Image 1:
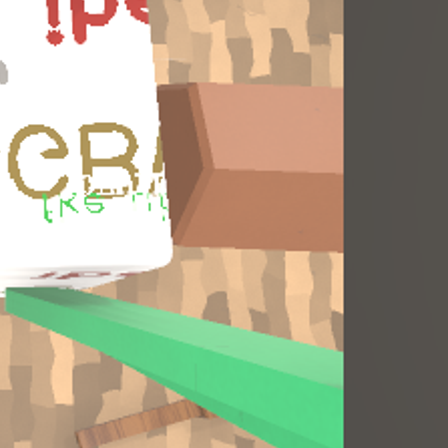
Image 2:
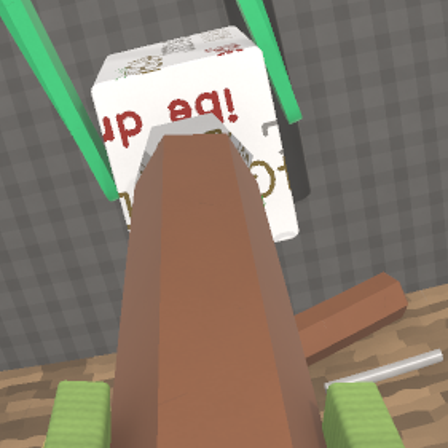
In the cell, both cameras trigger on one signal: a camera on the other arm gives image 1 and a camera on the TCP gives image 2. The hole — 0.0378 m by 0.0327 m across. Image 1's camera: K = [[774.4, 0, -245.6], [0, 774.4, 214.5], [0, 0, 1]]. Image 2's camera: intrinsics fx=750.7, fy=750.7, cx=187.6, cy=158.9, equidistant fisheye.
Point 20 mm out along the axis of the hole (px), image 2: (197, 190)
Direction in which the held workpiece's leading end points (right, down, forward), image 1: [-1.00, -0.04, 0.01]
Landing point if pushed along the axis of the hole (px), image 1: (90, 163)
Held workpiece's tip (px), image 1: (157, 162)
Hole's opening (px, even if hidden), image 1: (91, 163)
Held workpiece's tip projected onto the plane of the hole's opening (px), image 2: (193, 170)
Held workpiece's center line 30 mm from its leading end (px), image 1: (308, 167)
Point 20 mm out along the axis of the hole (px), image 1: (195, 161)
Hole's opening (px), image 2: (193, 170)

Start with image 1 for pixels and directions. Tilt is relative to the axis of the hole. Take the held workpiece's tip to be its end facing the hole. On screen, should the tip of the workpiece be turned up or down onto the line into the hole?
down

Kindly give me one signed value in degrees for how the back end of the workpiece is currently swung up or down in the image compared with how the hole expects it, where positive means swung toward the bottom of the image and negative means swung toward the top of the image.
+4°

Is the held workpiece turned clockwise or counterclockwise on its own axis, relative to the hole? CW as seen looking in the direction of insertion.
Clockwise

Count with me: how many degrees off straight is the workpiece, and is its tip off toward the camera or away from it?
4 degrees, toward the camera.

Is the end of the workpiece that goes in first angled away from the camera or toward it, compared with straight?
toward
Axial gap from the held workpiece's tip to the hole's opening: 13 mm
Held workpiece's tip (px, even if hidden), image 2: (196, 183)

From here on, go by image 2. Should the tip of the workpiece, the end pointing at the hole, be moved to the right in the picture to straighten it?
No

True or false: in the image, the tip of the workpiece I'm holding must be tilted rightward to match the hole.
False
